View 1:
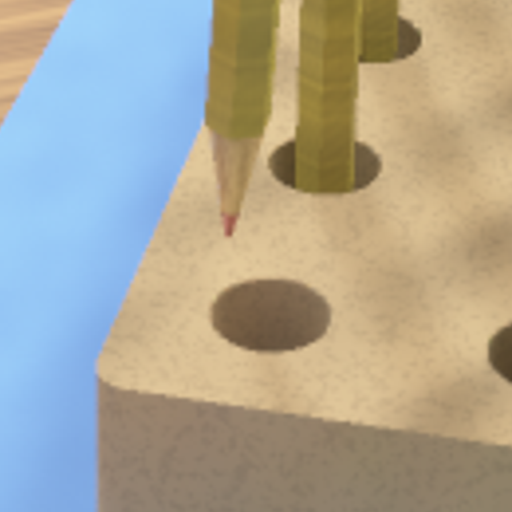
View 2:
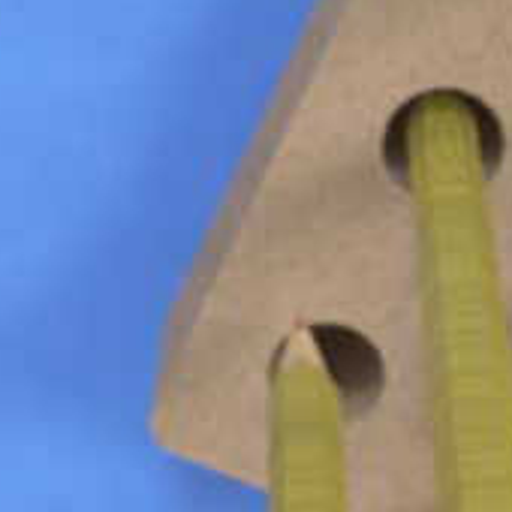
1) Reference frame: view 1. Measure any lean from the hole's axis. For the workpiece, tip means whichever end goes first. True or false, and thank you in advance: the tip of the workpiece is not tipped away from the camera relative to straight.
False
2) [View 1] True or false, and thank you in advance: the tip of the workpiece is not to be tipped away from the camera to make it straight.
True
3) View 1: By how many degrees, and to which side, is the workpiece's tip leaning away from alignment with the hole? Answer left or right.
3 degrees, left
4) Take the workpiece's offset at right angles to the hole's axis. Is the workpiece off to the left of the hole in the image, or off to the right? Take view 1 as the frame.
It's off to the left.
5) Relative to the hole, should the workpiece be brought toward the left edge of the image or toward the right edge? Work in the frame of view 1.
It should be brought toward the right edge.
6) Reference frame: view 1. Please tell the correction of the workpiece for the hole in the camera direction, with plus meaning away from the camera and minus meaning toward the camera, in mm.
-8 mm
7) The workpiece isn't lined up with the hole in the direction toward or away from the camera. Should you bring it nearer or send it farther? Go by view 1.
Nearer
